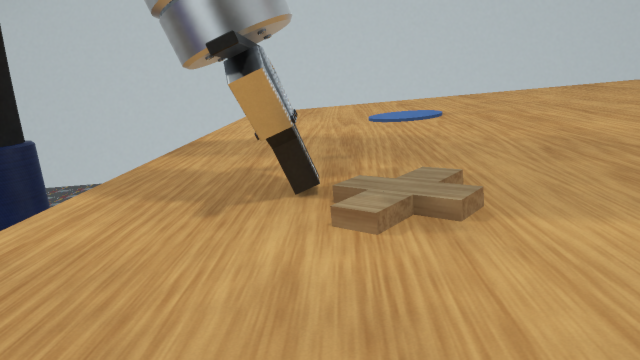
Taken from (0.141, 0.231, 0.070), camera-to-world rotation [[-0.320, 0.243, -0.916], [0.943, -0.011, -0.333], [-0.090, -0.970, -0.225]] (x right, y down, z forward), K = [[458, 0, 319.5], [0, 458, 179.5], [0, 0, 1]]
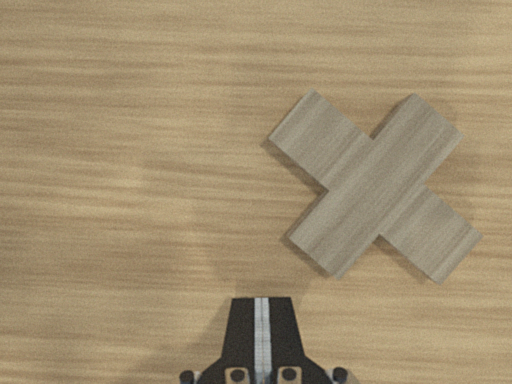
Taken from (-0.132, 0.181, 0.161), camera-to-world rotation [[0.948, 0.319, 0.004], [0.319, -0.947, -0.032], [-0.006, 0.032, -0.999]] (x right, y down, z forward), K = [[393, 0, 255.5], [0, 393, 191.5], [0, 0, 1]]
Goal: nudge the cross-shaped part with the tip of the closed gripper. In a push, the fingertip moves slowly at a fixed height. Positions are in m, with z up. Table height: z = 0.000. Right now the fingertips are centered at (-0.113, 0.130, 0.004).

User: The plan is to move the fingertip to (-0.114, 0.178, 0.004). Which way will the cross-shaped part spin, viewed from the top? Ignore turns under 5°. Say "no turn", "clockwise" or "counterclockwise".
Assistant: clockwise

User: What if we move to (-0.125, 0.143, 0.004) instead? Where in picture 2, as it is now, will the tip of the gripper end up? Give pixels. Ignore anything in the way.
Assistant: (242, 275)

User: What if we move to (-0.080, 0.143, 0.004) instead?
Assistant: (350, 310)
